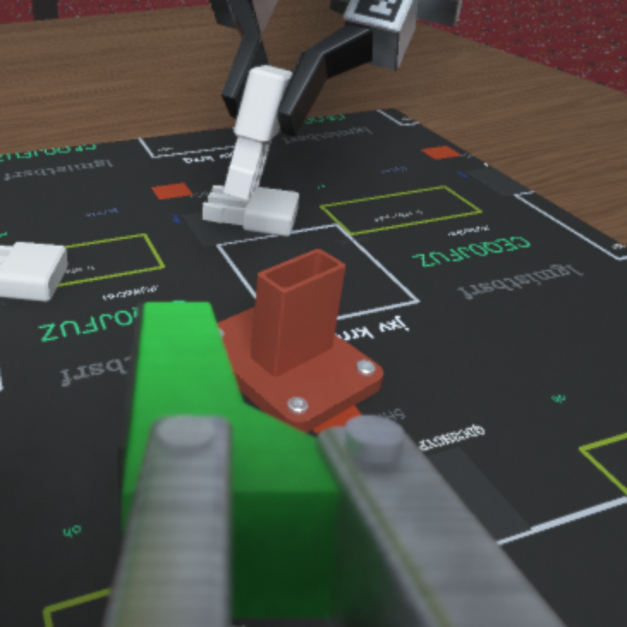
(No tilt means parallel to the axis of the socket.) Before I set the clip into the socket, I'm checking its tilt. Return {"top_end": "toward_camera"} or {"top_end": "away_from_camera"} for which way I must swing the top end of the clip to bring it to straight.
{"top_end": "toward_camera"}
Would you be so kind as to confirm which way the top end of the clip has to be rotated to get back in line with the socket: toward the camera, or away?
Toward
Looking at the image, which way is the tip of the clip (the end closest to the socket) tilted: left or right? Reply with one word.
left
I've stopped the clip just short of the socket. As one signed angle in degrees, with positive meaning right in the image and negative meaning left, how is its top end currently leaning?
10.6°
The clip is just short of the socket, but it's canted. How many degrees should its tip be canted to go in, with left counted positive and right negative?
-10.6°
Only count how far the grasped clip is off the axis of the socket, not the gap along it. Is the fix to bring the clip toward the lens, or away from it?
Toward the lens, 24.3 mm.
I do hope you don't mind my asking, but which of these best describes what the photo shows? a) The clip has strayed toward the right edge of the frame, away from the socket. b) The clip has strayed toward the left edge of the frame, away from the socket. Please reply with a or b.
b
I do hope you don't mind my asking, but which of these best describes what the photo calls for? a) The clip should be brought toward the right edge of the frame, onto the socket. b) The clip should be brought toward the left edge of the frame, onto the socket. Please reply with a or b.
a
